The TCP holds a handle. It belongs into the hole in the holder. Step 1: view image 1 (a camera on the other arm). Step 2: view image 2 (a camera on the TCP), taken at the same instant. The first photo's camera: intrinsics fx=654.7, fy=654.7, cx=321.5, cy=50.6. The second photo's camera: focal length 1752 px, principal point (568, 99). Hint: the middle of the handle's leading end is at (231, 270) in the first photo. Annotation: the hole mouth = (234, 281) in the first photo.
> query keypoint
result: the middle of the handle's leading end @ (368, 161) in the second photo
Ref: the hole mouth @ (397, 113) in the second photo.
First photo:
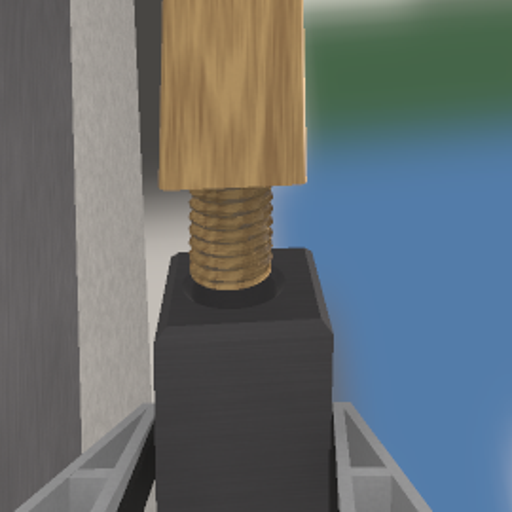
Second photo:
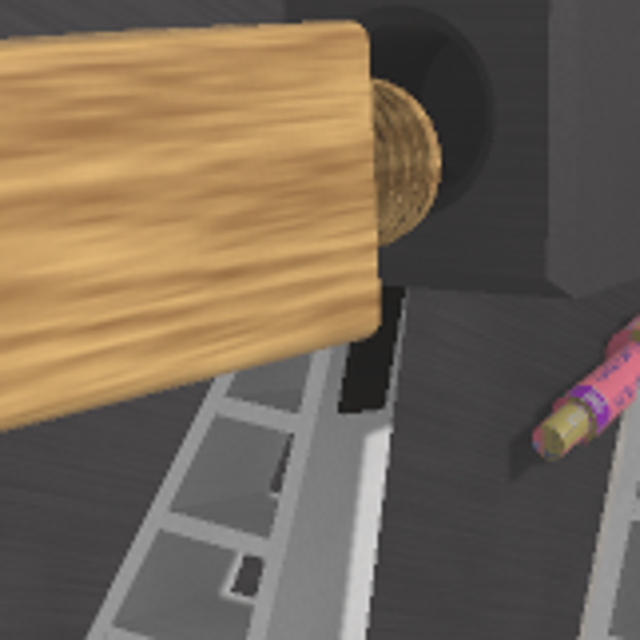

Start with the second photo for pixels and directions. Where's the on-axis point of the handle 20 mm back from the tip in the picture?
(248, 179)
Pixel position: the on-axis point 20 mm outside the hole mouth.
(284, 122)
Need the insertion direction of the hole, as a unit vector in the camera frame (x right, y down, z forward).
[0.38, -0.03, 0.92]
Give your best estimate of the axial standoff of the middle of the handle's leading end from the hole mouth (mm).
4.5
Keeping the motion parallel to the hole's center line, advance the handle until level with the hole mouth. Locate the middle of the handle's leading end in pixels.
(391, 158)
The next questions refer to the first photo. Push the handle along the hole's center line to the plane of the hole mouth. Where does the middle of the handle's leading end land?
(231, 292)
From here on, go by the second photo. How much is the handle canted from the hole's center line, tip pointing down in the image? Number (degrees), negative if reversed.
-1
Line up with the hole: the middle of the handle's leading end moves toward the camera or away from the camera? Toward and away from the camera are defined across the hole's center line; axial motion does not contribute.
Toward
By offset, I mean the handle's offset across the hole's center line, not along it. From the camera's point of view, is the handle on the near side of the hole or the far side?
The far side.
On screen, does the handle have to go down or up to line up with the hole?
Up
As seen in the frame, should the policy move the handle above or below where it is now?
Above
